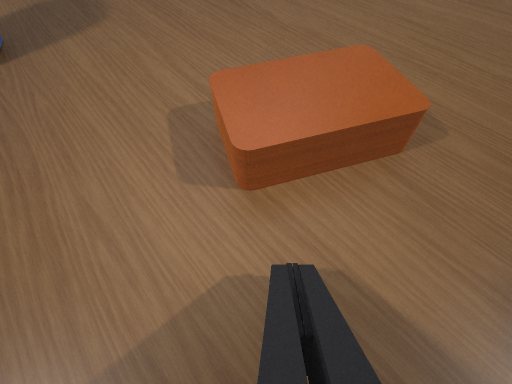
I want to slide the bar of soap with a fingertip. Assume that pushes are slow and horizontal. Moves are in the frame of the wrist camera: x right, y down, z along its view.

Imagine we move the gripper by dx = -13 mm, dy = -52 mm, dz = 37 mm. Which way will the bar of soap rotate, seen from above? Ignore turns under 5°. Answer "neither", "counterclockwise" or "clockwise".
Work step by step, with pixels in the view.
The push goes from (291, 279) to (255, 149).
In the view, it goes mostly up.
The center of mass is at (309, 111). Projected to the push's height, it's at (308, 117).
The push's line passes left of the center of mass.
Pushing up, left of the center of mass, turns it clockwise.
Answer: clockwise

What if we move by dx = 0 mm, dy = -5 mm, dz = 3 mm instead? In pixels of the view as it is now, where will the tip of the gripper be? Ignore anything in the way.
(290, 261)
